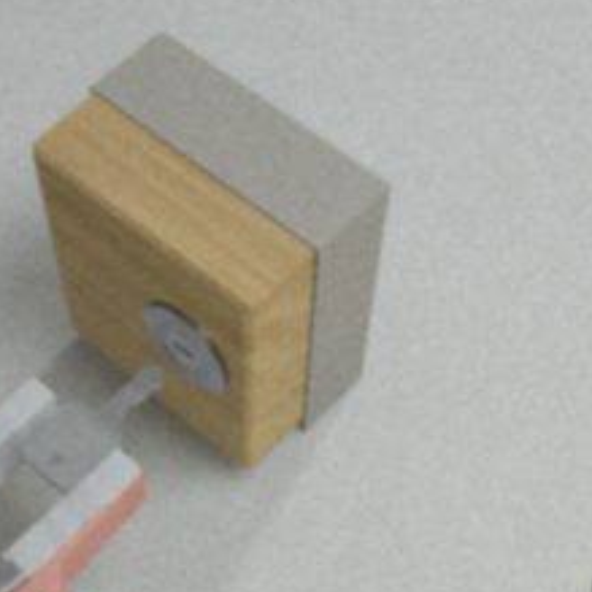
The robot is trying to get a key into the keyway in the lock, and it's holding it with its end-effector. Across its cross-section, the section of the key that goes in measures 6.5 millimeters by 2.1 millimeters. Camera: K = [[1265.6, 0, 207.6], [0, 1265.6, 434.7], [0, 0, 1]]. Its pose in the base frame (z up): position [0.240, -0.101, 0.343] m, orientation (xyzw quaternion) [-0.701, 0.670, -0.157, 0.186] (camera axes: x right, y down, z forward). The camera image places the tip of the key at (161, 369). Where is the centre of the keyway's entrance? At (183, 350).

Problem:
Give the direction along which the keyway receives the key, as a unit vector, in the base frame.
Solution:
[0.77, -0.64, 0.00]

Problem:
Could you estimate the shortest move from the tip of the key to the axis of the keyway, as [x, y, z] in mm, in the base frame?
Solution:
[0.0, 0.0, 0.0]

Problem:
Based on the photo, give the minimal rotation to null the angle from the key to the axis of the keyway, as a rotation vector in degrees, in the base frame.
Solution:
[0, 0, 0]

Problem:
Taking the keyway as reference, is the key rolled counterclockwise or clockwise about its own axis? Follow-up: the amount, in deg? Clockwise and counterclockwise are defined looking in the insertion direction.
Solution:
Unclear from this view: probably between 41° clockwise and 11° counterclockwise. A closer look or another angle would help.

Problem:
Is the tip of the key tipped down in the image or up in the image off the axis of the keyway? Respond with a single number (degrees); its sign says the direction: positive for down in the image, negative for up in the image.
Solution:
0

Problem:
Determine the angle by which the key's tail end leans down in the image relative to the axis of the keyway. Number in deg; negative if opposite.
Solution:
0

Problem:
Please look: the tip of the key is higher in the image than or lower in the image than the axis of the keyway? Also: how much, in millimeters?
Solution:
0.0 mm
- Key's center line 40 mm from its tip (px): (52, 469)
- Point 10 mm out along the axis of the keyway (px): (157, 373)
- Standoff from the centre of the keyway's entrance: 8.2 mm
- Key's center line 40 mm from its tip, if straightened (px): (53, 469)
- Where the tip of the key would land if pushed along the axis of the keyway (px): (183, 350)
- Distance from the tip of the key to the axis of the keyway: 0.1 mm
